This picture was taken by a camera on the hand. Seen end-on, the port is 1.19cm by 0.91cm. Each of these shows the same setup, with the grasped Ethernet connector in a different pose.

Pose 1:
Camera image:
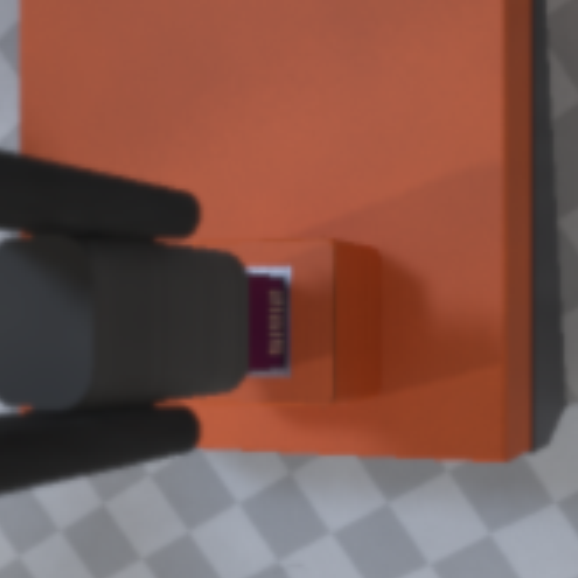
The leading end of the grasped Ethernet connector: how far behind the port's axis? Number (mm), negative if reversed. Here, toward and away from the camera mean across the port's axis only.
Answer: 0.0
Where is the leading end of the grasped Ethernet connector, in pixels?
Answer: (259, 322)
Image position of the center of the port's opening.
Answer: (259, 322)
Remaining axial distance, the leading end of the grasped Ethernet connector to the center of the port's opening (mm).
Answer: 0.2 mm

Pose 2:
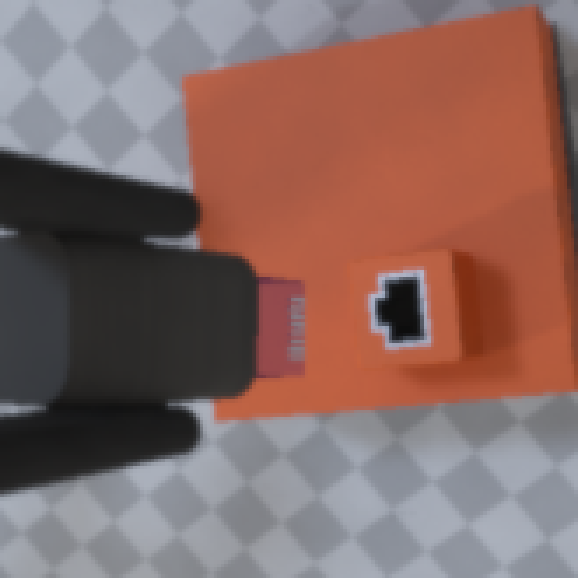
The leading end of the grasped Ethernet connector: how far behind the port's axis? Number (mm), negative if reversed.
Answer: -4.8
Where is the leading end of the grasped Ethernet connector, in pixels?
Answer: (282, 329)
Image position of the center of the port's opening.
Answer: (404, 309)
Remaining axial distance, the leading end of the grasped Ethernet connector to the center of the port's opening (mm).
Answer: 69.1 mm

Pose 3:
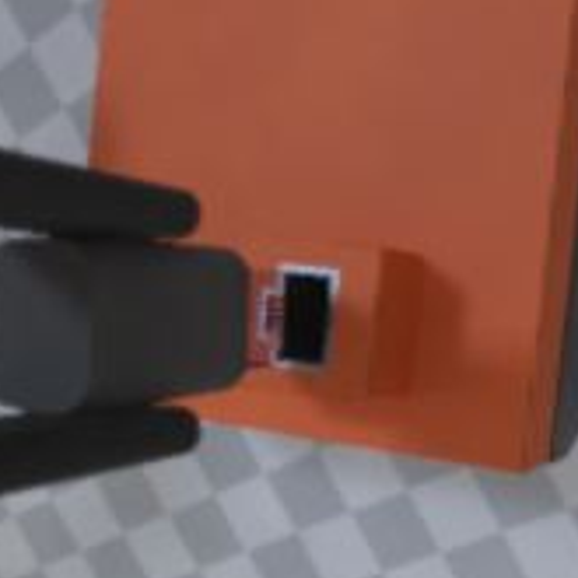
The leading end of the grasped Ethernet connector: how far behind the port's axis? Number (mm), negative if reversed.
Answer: +1.8
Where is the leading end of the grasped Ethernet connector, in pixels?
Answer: (259, 316)
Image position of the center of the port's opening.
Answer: (303, 318)
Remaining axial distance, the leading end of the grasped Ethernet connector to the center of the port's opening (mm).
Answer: 9.2 mm

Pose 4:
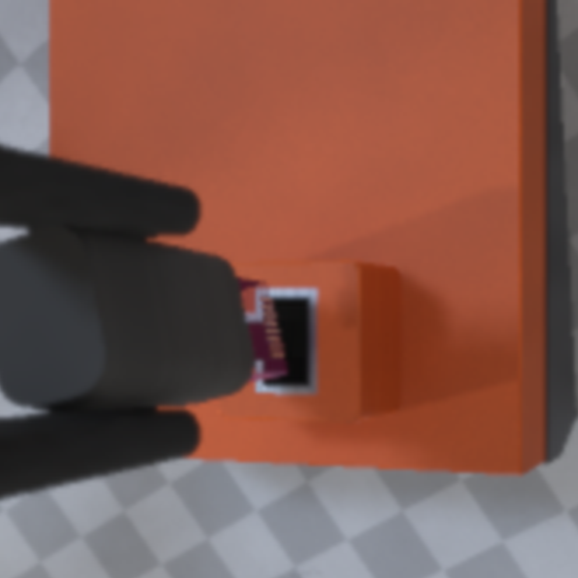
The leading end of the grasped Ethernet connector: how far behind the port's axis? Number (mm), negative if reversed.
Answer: +1.3
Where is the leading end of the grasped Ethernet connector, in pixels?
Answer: (254, 334)
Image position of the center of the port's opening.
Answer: (286, 341)
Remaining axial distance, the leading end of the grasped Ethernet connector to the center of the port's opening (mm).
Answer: 6.8 mm

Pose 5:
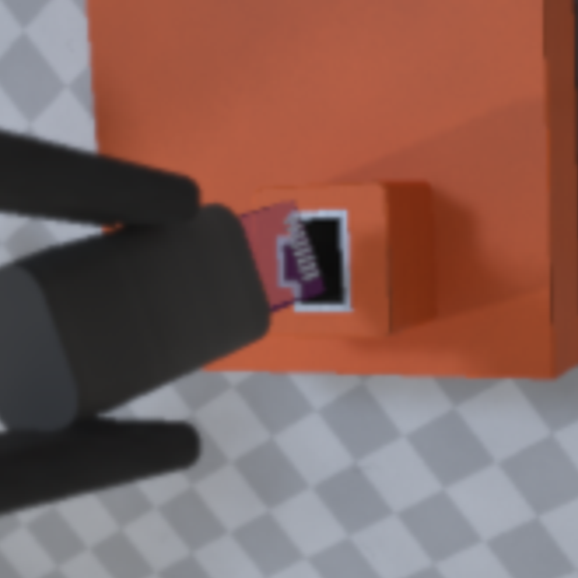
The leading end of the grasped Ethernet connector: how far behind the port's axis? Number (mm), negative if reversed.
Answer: -3.3
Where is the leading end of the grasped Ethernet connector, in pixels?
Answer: (289, 251)
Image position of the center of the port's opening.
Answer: (320, 261)
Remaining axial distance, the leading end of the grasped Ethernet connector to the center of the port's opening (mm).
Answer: 14.7 mm

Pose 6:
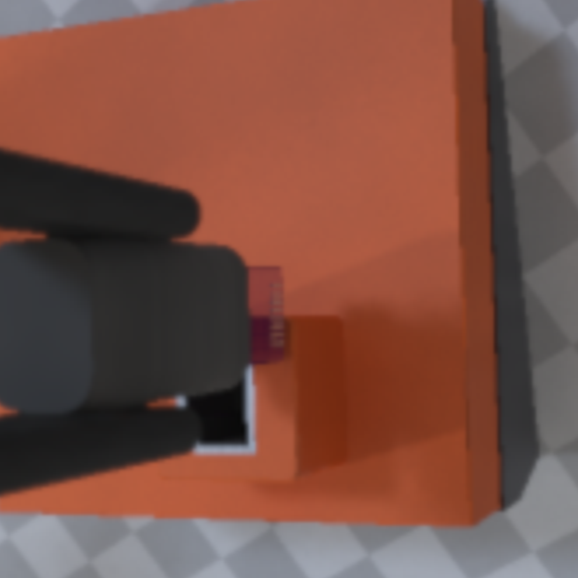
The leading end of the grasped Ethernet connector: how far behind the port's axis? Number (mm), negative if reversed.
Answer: -6.1
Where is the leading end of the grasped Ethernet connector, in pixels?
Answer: (259, 314)
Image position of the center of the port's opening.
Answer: (222, 399)
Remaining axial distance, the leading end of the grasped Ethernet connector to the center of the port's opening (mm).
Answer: 0.3 mm
